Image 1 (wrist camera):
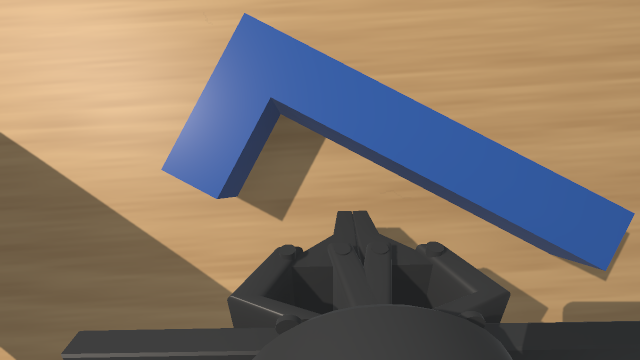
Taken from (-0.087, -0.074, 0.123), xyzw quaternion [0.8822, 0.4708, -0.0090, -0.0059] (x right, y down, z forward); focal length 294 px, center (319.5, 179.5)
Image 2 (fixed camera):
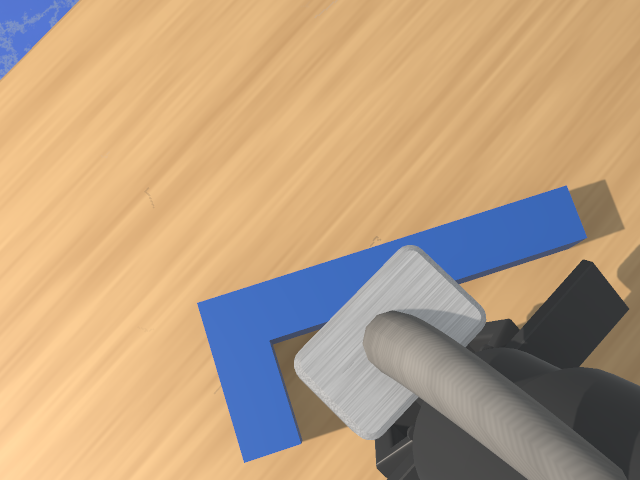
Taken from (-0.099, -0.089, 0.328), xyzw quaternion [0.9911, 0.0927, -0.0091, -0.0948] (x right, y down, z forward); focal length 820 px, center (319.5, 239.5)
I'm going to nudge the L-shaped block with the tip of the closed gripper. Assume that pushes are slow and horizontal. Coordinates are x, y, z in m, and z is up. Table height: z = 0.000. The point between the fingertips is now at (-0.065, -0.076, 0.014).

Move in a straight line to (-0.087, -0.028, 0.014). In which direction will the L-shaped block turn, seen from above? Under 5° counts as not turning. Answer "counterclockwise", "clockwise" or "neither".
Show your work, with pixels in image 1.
The push goes from (351, 237) to (424, 117).
In image 1, it goes mostly up.
The center of mass is at (372, 143).
The push's line passes right of the center of mass.
Pushing up, right of the center of mass, turns it counterclockwise.
Answer: counterclockwise

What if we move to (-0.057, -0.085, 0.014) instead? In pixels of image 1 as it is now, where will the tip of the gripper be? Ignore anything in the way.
(342, 272)
